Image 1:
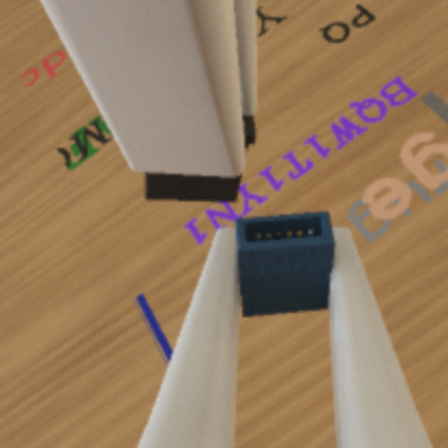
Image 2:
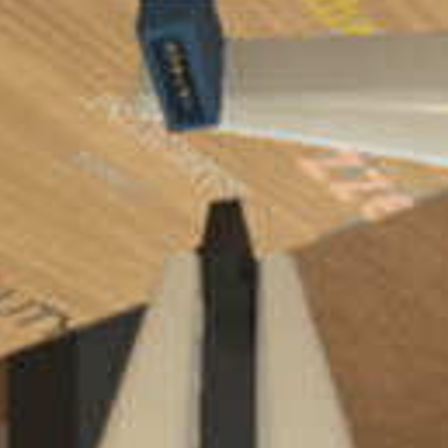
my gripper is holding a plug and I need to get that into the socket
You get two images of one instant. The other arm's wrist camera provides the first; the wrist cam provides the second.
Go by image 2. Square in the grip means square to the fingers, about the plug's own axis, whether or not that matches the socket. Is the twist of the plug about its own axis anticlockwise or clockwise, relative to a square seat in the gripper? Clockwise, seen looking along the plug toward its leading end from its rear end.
anticlockwise
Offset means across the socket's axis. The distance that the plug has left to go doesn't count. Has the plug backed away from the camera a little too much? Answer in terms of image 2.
Yes
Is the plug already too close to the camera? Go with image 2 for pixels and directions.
No
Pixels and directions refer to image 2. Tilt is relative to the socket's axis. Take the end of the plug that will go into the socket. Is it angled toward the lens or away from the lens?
Away from the lens
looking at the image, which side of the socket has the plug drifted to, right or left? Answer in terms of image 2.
right
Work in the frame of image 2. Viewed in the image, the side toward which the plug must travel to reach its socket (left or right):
Left
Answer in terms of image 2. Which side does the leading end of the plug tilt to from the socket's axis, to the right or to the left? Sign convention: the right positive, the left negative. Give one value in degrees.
4
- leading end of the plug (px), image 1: (190, 192)
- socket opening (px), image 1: (284, 229)
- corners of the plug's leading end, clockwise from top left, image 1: (144, 180), (234, 184), (236, 204), (144, 201)
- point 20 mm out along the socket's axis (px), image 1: (285, 154)
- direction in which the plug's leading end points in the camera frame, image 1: [-0.21, 0.61, 0.77]
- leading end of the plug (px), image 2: (236, 242)
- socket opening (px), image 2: (178, 81)
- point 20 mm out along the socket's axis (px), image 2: (170, 168)
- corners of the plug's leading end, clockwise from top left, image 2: (208, 200), (239, 195), (263, 282), (233, 287)
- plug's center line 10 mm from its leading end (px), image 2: (230, 280)
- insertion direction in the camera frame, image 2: [0.00, -0.72, 0.70]
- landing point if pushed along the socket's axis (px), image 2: (239, 162)
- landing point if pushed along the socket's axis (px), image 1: (200, 258)
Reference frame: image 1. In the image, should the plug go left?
No
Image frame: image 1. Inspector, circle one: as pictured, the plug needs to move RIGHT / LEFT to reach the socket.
Right
